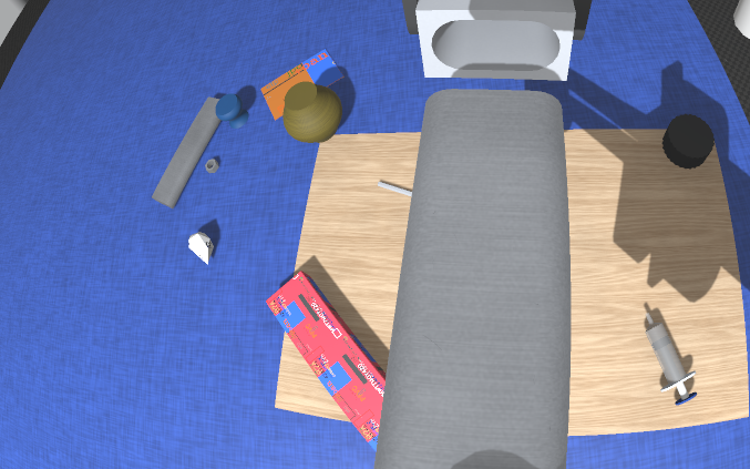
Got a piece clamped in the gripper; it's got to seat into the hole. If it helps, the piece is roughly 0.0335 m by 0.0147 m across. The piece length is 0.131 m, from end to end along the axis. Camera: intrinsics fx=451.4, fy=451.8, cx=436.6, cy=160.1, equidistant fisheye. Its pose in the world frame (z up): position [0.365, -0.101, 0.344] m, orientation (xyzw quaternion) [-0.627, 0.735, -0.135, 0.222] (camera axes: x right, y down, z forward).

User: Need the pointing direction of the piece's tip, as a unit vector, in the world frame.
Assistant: [0.97, -0.20, -0.09]
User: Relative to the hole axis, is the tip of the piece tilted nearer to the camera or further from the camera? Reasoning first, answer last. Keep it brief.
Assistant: If it were straight, the piece would be seen about 45° from end-on
It's seen about 50° from end-on
Its tail end leans 50 - 45 = 5° further from the camera, so its tip points nearer to the camera
Answer: Nearer
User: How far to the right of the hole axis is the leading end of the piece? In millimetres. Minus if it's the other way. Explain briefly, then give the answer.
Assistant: Tip at (493,110), hole at (495,46)
Gap along the axis ≈ 25.3 mm
Pushed straight in, it lands at (495,47)
Its miss has a component of 0.1 px to the left
Scale that way ≈ 3.53 px/mm
Offset = 0.1 / 3.53 = 0.0 mm
Answer: 0.0
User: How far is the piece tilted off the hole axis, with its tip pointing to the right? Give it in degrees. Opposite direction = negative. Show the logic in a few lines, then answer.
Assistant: Tip at (493,110)
50 mm back along its center line: (482,316)
If it were straight, that would be at (482,309)
The difference has a component of 1.0 px to the right
At about 5.42 px/mm, that's 1.0 / 5.42 = 0.2 mm
Its tail end leans asin(0.2 / 50) = 0° that way
Answer: 0
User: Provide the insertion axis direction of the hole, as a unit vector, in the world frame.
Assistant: [0.96, -0.20, -0.18]
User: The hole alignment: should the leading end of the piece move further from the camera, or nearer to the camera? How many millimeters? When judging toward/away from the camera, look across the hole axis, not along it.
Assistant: 0.4 mm nearer
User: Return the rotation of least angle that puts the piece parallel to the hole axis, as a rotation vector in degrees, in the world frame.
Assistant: [1, 5, 0]
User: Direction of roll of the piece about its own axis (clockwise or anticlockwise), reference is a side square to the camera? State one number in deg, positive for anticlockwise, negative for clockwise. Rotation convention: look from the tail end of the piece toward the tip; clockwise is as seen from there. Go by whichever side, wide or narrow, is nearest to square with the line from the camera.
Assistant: 1
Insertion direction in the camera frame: [0.11, -0.78, 0.62]
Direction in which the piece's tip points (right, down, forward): [0.10, -0.83, 0.54]
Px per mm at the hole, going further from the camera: 2.8
